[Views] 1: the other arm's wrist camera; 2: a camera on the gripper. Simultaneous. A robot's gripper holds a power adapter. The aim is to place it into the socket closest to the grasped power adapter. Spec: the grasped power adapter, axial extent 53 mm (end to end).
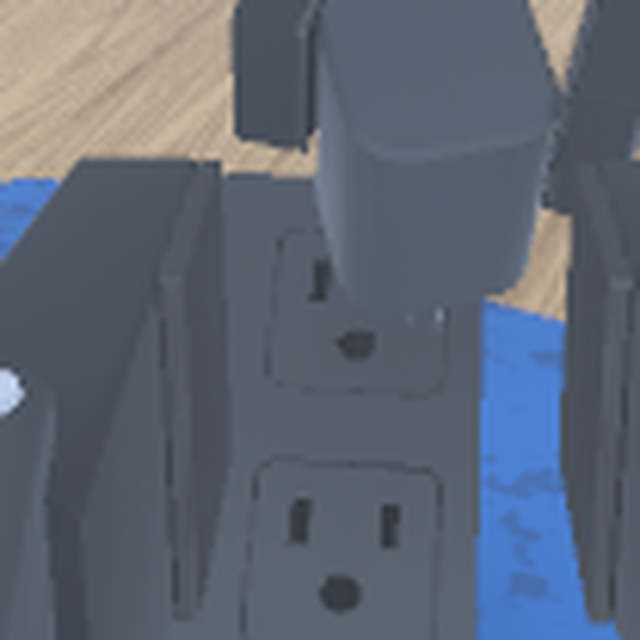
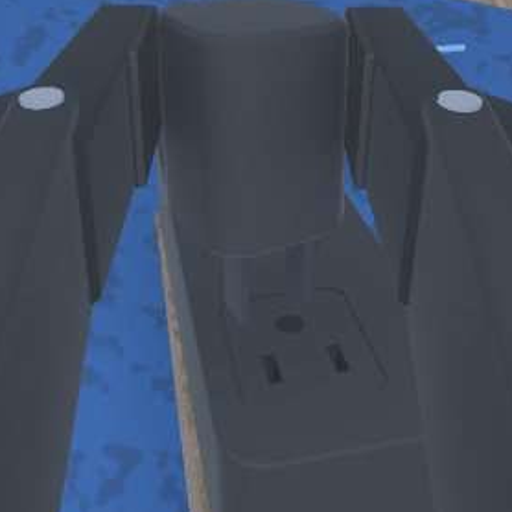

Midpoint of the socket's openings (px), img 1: (359,310)
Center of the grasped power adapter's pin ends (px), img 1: (414,287)
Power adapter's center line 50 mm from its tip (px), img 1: (436,70)
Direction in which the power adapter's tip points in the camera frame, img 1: [-0.05, 0.48, 0.87]
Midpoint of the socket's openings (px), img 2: (297,342)
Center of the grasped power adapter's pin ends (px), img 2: (254,289)
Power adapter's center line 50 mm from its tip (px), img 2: (249,30)
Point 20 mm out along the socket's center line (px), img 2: (300,254)
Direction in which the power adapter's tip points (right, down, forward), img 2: [0.01, 0.95, 0.32]
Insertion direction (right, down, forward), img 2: [0.00, 0.93, 0.37]
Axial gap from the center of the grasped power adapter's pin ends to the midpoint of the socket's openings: 11.3 mm
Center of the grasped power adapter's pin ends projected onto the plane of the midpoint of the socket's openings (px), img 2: (254,337)
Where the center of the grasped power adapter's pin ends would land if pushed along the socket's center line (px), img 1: (410,330)
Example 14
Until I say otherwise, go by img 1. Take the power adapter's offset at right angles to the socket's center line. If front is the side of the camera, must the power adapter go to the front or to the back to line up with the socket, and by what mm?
To the back, 3.0 mm.
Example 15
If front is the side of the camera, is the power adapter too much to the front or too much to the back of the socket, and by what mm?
Too much to the front, 3.0 mm.
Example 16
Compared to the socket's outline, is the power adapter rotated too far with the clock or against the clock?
against
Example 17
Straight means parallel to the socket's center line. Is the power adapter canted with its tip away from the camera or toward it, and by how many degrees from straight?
Tip away from the camera, 3°
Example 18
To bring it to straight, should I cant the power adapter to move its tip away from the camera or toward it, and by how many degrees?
Tip toward the camera, 3°
